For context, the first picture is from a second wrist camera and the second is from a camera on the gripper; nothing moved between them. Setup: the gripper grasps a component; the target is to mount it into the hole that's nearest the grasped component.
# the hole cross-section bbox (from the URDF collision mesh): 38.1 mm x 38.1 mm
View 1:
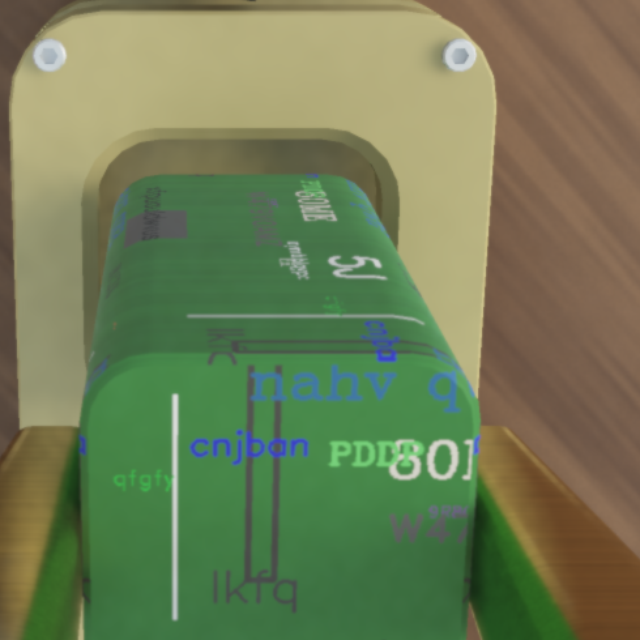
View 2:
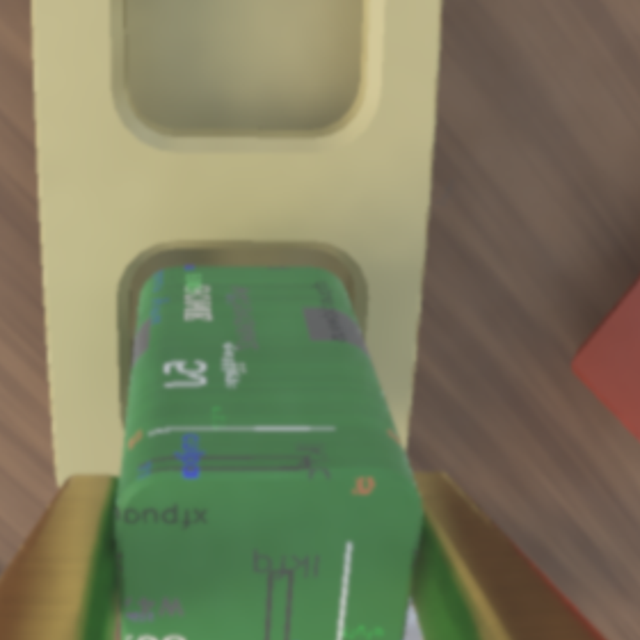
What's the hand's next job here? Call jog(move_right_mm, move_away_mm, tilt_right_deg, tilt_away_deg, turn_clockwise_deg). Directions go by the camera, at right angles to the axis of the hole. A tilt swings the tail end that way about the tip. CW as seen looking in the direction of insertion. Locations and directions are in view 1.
jog(0.1, -1.1, 0, 0, 0)
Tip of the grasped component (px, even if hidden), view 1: (241, 297)
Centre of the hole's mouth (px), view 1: (239, 281)
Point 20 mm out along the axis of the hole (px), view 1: (247, 335)
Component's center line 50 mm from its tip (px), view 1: (267, 473)
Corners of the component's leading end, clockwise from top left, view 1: (117, 178), (368, 178), (359, 410), (120, 410)
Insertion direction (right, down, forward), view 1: [0.00, -0.26, 0.97]
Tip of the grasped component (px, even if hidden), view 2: (242, 360)
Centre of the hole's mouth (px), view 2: (241, 357)
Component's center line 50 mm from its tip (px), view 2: (260, 535)
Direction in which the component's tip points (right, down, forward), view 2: [0.00, -0.38, 0.93]
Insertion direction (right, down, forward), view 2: [0.00, -0.38, 0.93]
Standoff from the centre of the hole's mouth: 3.2 mm
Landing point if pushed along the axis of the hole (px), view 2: (241, 351)
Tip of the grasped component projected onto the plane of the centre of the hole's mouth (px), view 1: (240, 289)

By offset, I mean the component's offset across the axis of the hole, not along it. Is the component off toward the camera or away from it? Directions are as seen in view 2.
toward

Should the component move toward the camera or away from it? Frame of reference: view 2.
away
